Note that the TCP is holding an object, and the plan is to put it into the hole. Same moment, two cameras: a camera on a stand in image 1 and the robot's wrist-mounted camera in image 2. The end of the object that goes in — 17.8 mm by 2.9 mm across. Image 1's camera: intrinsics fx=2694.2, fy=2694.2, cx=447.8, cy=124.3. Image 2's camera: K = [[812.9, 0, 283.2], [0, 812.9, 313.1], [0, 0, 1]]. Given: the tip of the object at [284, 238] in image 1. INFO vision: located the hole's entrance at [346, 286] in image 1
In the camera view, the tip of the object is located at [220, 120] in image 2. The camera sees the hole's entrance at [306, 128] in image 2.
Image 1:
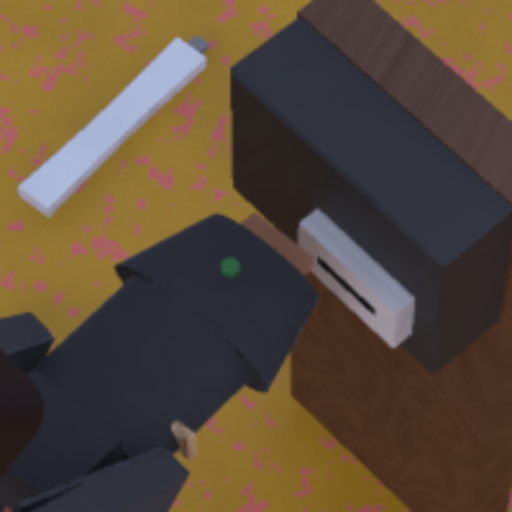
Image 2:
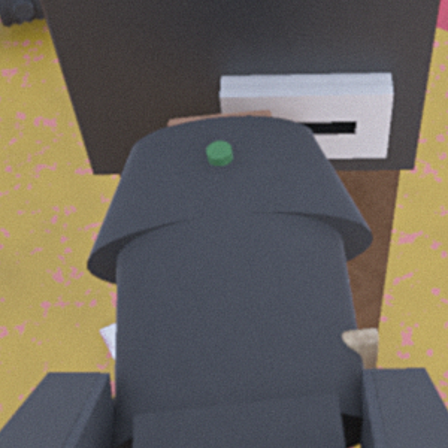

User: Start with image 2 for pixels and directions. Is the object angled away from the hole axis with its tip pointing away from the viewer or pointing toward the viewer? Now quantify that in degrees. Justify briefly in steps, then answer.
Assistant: Tip at [220, 120]
50 mm back along its center line: [238, 371]
If it were straight, that would be at [205, 370]
The difference has a component of 1.8 px away from the viewer
At about 3.63 px/mm, that's 1.8 / 3.63 = 0.5 mm
Its rear end leans asin(0.5 / 50) = 1° that way, so its tip points toward the viewer
Answer: 1 deg toward
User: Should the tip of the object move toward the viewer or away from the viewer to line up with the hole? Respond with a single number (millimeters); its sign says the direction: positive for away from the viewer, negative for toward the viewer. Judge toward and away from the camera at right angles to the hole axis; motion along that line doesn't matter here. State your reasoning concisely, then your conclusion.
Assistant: Image 2: tip at [220, 120], hole at [306, 128]
Image 1: tip at [284, 238], hole at [346, 286]
Let g be the gap along the axis, d the offset away from image 2's camera, and s the offset to the right in image 2
s ≈ -15.3 mm
In image 2 it looks -1.9 mm out along the axis: 0.68 g + 0.73 d + 0.05 s = -1.9
In image 1 it looks 3.9 mm out along the axis: 0.93 g + 0.34 d - 0.12 s = 3.9
Solving: g = 4.2 mm, d = -5.5 mm
Answer: 5.5
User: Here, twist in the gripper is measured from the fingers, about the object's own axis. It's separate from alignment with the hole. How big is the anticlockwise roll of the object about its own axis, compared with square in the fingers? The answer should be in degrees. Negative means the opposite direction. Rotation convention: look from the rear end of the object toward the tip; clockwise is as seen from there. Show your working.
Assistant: Across its tip, its midline runs from [171, 125] to [269, 115]
Square in the fingers, that would run from [171, 124] to [269, 116]
So it's rolled about 2° anticlockwise
Answer: 2
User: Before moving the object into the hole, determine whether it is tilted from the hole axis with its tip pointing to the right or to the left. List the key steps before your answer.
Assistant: Tip at [220, 120]
50 mm back along its center line: [238, 371]
If it were straight, that would be at [205, 370]
The difference has a component of 33.4 px to the right
At about 7.2 px/mm, that's 33.4 / 7.2 = 4.6 mm
Its rear end leans asin(4.6 / 50) = 5° that way, so its tip points to the left
Answer: Left
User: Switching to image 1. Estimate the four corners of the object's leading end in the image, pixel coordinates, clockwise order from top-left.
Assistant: [255, 212], [313, 257], [314, 263], [255, 219]
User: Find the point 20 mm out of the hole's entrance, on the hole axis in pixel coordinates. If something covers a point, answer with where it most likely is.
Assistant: [277, 341]
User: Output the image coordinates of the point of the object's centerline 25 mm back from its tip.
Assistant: [204, 314]
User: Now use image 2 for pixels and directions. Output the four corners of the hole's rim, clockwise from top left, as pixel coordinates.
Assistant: [256, 122], [357, 120], [356, 134], [256, 136]
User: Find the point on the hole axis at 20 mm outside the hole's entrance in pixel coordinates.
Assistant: [308, 211]
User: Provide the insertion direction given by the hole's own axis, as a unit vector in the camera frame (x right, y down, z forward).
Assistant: [0.00, -0.83, 0.56]
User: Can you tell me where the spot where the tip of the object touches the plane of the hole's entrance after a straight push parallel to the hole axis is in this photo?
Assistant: [221, 103]
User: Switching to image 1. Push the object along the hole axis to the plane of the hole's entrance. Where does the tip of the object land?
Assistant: [299, 226]
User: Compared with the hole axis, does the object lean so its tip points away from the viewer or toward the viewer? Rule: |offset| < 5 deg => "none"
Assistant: none
